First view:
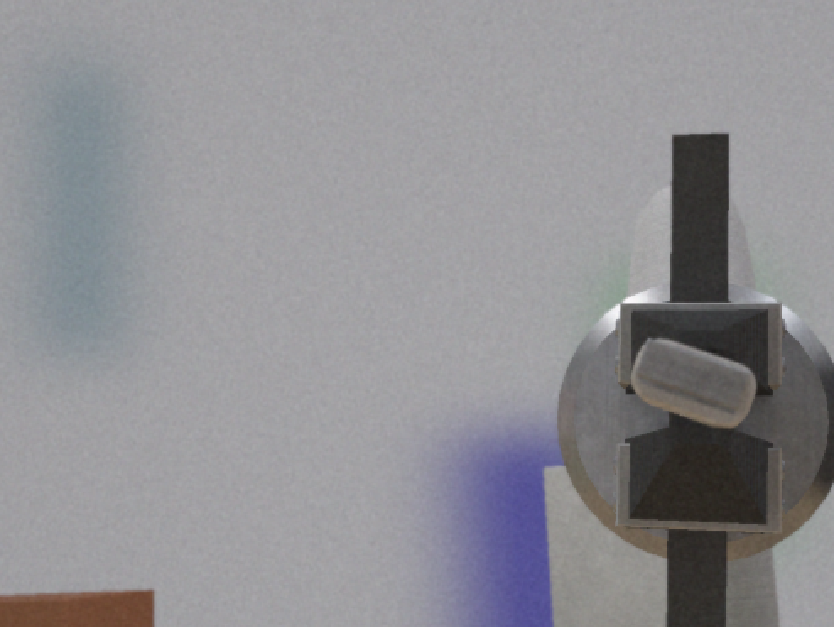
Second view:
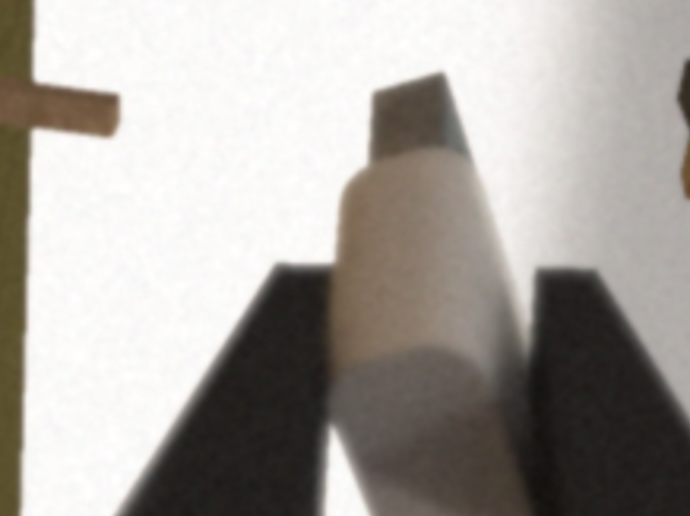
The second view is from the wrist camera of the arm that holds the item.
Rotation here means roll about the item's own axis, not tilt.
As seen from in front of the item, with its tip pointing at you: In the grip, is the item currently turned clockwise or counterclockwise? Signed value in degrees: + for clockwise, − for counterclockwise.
19
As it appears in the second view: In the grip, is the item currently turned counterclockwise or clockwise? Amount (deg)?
19° counterclockwise
